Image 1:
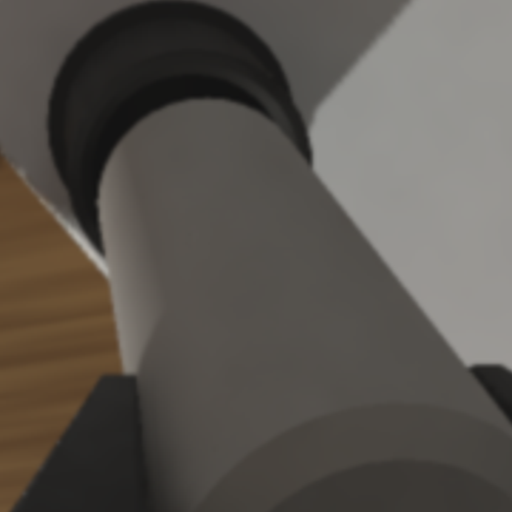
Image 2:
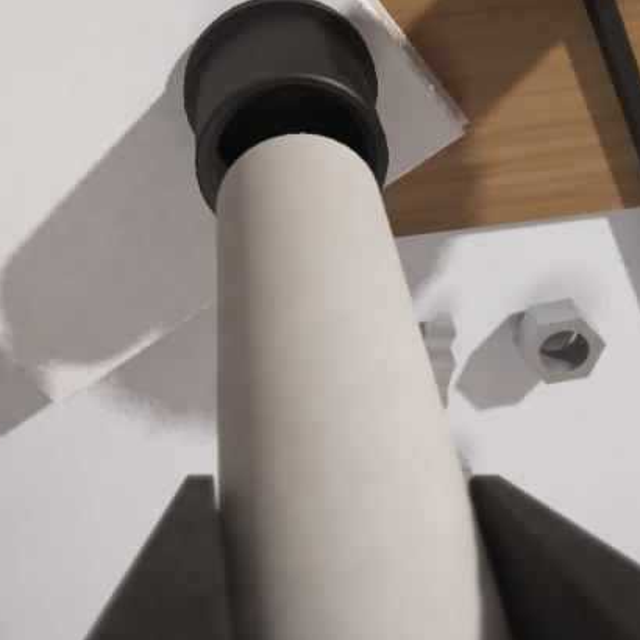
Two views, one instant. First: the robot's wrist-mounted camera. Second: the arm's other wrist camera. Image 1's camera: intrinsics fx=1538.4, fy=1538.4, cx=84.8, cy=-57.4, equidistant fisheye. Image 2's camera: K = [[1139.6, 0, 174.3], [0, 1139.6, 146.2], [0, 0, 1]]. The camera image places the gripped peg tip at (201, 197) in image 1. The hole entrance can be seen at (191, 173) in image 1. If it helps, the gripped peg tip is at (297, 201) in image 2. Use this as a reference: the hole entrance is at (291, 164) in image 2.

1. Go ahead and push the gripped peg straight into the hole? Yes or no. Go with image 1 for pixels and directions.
Yes. It's lined up and straight, so push it straight in.
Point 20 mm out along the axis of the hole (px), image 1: (211, 222)
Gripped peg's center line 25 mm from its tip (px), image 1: (234, 271)
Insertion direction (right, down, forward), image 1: [-0.02, -0.08, 1.00]
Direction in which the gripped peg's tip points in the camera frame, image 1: [-0.03, -0.08, 1.00]
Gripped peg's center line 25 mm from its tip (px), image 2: (312, 309)
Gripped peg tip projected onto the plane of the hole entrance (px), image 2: (291, 164)
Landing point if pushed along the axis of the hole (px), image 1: (191, 172)
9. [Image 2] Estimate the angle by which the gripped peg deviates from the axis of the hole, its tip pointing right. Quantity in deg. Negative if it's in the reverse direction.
0
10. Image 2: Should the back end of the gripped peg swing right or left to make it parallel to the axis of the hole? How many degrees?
0°
